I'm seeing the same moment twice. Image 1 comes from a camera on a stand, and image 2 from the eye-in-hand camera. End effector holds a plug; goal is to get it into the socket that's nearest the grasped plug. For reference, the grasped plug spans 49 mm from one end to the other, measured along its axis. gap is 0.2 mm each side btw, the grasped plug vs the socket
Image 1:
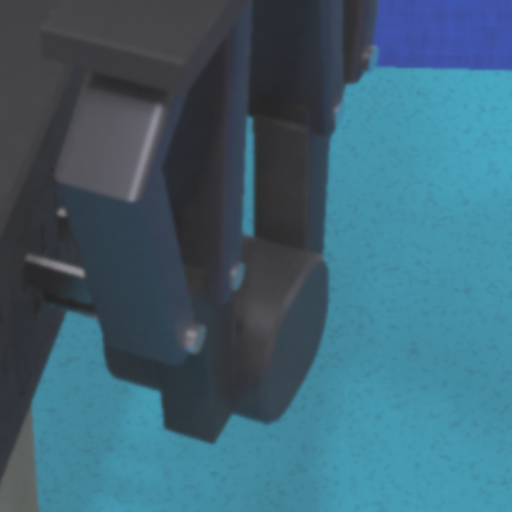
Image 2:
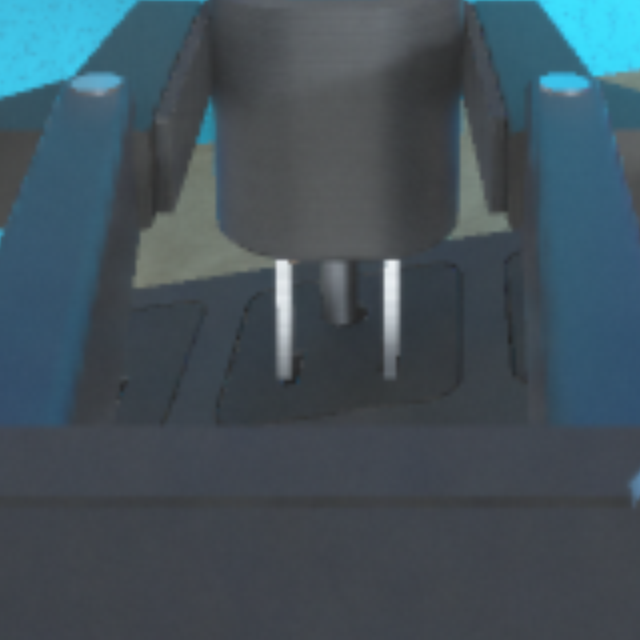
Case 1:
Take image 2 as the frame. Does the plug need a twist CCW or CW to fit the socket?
It needs a 4° twist CW.
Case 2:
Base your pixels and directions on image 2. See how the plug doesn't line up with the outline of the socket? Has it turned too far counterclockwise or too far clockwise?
counterclockwise
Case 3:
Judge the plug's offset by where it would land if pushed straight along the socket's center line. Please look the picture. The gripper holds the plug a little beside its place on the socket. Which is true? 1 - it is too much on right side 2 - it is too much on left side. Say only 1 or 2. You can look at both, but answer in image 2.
2
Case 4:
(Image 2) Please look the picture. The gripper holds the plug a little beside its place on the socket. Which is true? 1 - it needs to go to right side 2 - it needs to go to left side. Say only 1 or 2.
1
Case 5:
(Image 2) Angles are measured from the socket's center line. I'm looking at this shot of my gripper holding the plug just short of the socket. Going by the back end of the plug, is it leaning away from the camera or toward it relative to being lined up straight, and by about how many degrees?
Toward the camera, 2°
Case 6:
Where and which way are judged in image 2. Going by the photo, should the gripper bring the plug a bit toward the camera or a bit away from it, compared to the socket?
A bit away from the camera, 3.6 mm.
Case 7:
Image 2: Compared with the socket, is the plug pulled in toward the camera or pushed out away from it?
Pulled in
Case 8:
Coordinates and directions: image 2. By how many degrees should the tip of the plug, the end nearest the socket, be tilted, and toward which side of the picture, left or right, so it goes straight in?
12° to the right
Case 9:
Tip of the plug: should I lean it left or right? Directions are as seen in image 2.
Right.
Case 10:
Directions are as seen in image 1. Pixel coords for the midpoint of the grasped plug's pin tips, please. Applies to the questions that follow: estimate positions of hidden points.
[44, 267]
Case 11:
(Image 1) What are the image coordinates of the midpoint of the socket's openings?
[36, 282]
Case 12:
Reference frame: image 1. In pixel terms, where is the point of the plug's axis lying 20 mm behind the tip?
[145, 296]
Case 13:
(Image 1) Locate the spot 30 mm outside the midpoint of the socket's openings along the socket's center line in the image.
[198, 304]
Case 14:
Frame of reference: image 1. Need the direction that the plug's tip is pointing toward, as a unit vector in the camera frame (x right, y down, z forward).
[-0.88, -0.30, 0.36]
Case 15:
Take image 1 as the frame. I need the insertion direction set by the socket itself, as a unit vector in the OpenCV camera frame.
[-0.96, -0.16, 0.23]
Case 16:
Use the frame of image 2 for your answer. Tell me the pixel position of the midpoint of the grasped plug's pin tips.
[338, 343]
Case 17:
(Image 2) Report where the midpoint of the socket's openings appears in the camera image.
[344, 338]
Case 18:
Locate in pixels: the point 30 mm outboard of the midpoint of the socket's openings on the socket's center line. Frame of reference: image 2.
[293, 126]
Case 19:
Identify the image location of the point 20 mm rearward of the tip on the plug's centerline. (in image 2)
[338, 198]
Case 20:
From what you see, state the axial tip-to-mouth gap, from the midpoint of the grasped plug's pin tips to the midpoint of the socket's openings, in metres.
0.0016
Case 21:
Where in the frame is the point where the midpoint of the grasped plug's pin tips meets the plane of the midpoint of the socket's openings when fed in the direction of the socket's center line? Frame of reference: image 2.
[341, 354]
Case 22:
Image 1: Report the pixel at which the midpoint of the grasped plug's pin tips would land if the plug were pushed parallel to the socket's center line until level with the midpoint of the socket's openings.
[35, 266]
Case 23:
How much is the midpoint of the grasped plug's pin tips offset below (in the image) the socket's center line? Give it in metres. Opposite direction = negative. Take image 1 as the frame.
-0.0029
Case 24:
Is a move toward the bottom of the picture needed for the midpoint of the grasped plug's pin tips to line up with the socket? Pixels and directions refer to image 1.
yes
